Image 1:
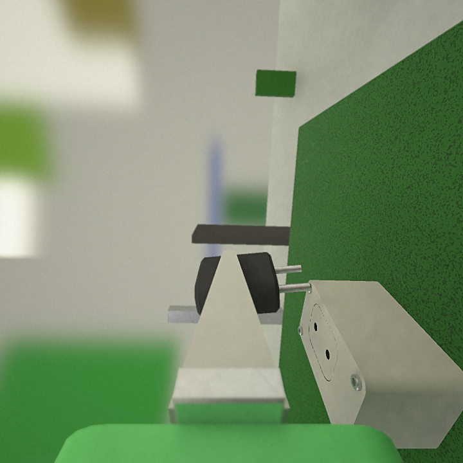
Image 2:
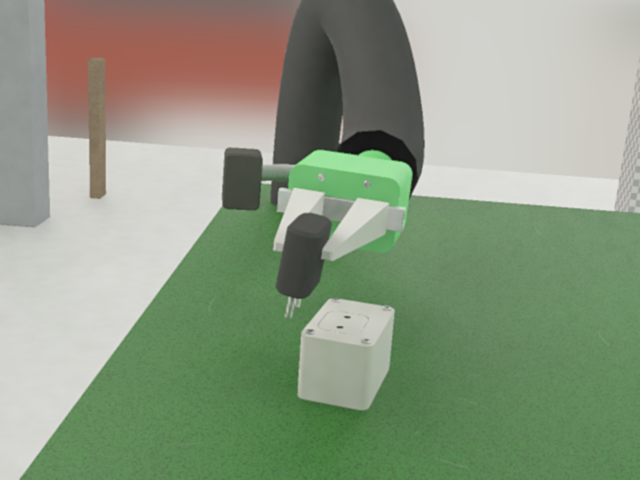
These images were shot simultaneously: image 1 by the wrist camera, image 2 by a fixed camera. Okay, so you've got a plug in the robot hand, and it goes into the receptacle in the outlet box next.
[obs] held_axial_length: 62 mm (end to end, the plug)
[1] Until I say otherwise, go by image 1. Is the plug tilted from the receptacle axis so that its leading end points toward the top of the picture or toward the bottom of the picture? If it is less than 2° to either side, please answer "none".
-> Up
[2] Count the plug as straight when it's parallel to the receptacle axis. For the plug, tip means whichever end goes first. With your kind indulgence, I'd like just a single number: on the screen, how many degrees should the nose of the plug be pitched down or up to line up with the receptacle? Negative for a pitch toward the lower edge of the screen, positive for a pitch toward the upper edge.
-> -5°
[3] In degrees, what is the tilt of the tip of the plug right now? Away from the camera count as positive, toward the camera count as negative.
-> -7°
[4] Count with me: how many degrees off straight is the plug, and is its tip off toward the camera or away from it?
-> 7 degrees, toward the camera.
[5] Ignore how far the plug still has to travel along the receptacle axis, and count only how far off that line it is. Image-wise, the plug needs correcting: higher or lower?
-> Lower
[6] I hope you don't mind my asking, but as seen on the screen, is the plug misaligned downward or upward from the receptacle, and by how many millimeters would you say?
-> Upward, 34.3 mm
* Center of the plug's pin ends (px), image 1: [305, 276]
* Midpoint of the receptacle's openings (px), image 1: [321, 339]
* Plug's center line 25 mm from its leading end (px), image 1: [262, 280]
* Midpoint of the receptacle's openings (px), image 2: [343, 322]
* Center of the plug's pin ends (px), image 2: [292, 311]
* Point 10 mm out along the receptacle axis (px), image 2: [344, 307]
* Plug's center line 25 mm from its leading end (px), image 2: [299, 276]
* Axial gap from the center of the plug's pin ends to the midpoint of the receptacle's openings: 8.5 mm
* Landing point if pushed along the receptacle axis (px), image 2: [291, 323]
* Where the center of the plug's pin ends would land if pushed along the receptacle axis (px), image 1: [320, 277]
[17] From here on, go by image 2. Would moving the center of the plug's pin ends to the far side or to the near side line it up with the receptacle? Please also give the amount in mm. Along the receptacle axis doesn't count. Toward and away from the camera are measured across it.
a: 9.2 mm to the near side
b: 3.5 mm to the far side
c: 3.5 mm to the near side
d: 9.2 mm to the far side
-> d
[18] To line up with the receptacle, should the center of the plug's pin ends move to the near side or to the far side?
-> Far side
